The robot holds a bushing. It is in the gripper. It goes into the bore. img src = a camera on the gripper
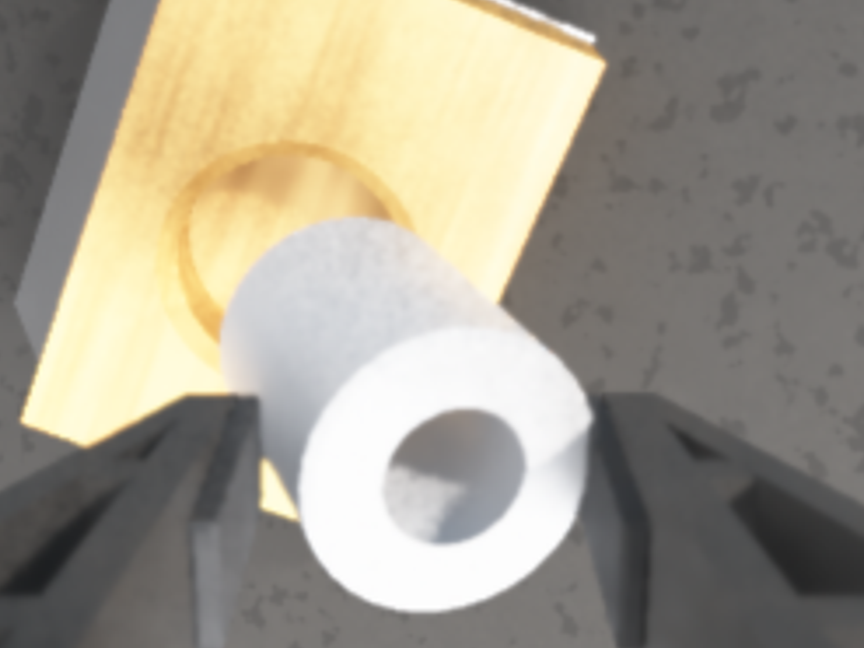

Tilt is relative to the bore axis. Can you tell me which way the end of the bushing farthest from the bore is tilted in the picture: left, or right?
Right
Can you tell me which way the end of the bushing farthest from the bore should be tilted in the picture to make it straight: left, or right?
Left
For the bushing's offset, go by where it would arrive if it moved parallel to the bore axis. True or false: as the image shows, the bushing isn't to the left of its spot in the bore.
True
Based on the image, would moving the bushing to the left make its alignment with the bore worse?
No
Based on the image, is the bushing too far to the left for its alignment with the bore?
No
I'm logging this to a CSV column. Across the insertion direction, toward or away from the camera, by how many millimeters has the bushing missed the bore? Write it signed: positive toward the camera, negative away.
1.2
